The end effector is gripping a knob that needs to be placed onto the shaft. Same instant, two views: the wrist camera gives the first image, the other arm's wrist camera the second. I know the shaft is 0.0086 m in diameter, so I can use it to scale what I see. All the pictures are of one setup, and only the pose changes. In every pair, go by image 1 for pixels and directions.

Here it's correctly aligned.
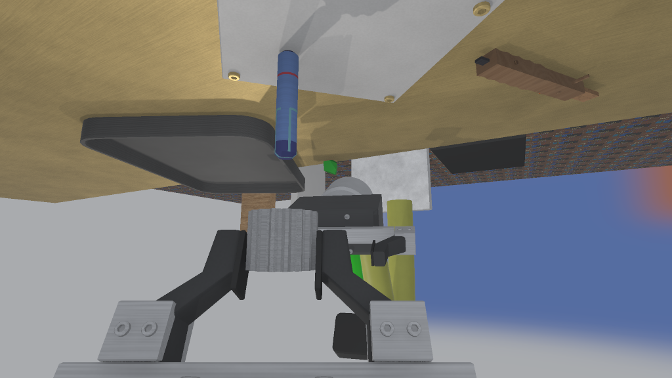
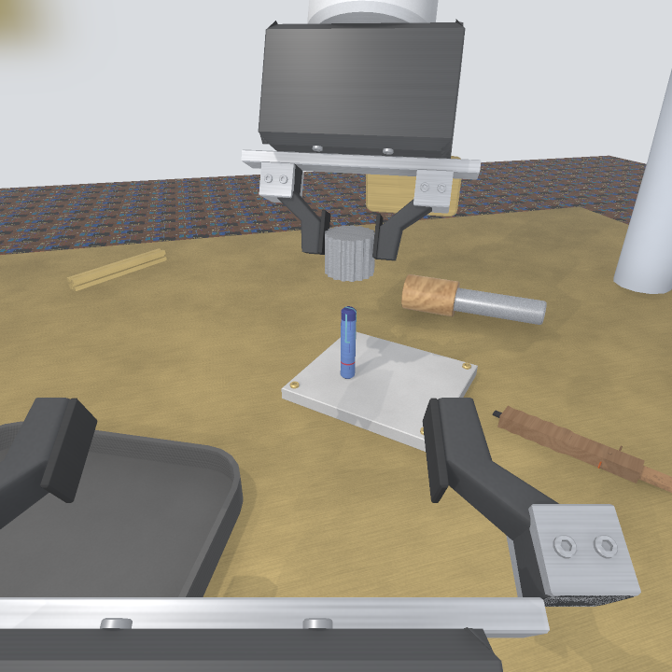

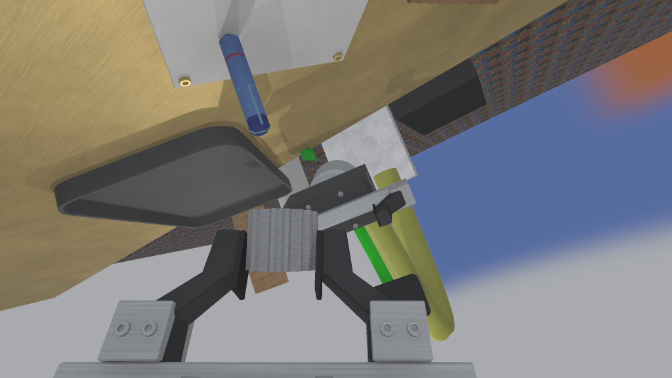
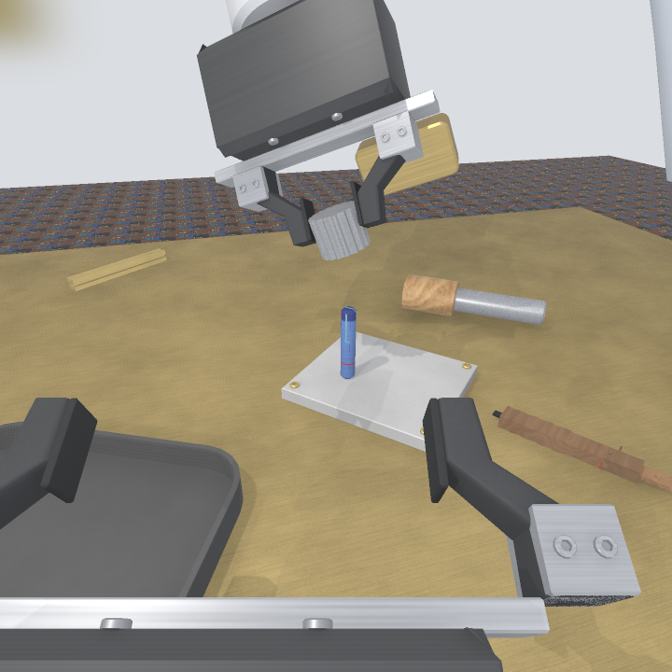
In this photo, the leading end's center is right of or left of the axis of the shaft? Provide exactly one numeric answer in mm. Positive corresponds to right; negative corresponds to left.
-1.8
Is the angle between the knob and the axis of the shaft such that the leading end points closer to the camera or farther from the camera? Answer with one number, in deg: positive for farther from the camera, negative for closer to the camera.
-2.8
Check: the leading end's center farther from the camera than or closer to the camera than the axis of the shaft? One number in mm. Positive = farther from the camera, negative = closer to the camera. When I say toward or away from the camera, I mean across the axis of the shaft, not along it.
0.2

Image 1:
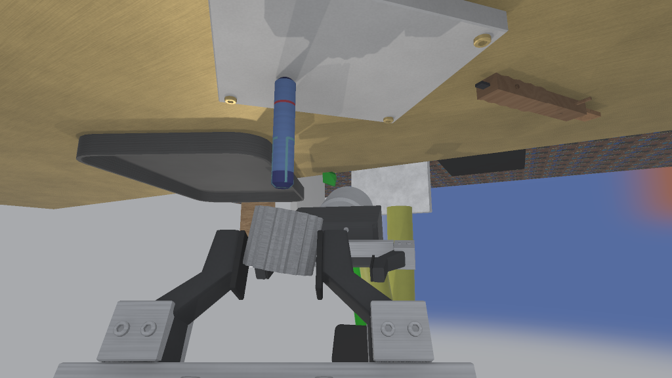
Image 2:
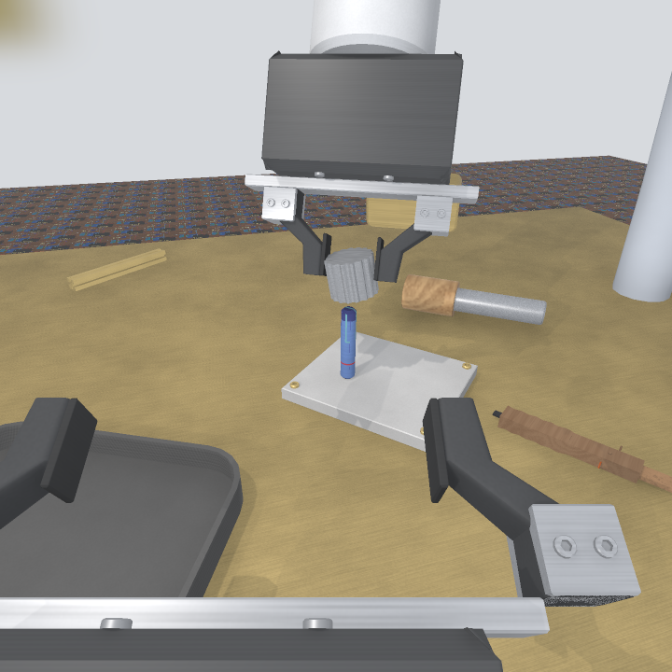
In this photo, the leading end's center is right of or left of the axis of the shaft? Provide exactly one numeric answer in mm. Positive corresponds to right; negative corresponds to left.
3.1
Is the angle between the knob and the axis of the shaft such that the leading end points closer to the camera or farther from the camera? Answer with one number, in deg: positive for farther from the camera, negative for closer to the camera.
-1.7
